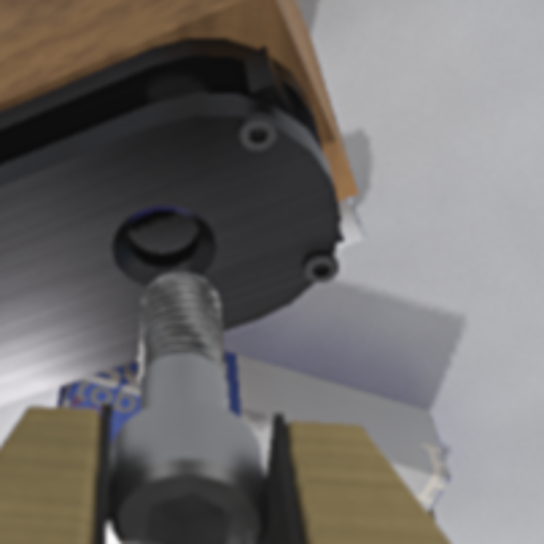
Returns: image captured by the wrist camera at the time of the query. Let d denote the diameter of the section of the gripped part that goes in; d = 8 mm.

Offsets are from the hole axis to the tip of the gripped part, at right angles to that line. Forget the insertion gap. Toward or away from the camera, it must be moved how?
Away from the camera
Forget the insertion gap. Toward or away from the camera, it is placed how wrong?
Too much toward the camera
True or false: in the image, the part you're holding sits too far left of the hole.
False
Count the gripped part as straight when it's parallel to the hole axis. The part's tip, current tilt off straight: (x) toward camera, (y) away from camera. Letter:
y
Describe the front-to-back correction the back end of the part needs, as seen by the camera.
Leaning away from the camera
